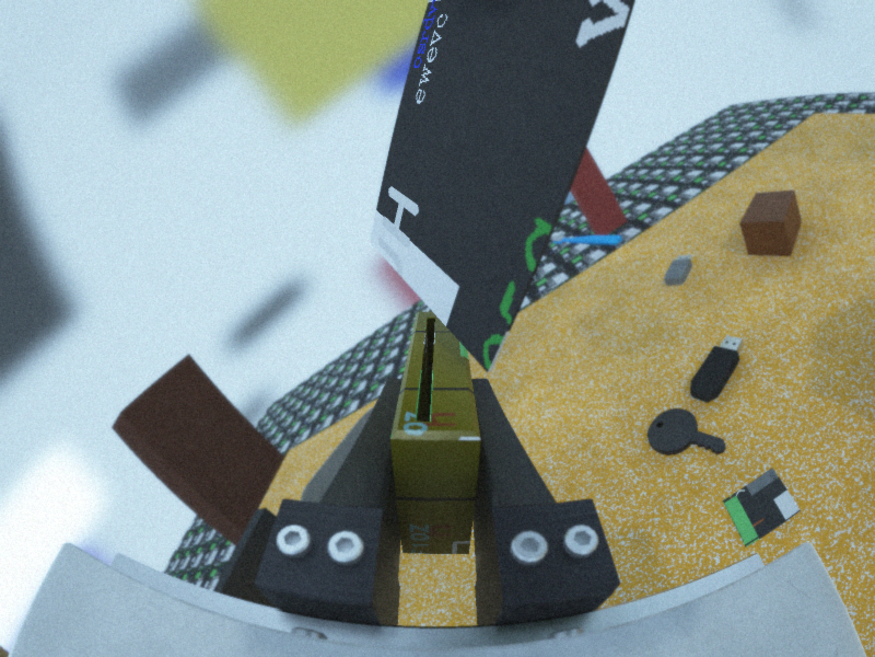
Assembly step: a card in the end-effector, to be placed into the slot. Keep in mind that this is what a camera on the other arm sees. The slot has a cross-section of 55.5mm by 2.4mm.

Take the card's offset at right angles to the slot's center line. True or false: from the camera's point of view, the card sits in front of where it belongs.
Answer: True

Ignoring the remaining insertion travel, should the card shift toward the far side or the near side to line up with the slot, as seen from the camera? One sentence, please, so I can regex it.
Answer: It should shift toward the far side.

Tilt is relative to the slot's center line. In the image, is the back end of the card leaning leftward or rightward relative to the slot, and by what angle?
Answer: Rightward, 14°

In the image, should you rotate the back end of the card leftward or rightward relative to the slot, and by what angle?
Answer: Leftward, 14°

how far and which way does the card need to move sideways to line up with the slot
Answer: 2.4 mm right

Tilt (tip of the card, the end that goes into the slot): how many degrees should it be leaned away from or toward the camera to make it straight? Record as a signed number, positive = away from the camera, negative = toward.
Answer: -15°

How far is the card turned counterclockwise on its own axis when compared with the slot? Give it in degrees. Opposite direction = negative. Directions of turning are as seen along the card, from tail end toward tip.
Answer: +35

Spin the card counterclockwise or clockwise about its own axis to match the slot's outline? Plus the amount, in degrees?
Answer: 35 degrees clockwise
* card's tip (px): (417,293)
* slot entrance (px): (428,354)
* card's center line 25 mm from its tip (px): (445,189)
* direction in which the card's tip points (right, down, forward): [-0.25, 0.78, 0.57]
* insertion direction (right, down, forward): [0.00, 0.93, 0.36]
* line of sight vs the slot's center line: 65 degrees
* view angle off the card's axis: 60 degrees
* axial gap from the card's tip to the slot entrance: 16.0 mm
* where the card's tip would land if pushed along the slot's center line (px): (418,356)
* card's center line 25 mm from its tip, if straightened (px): (416,182)
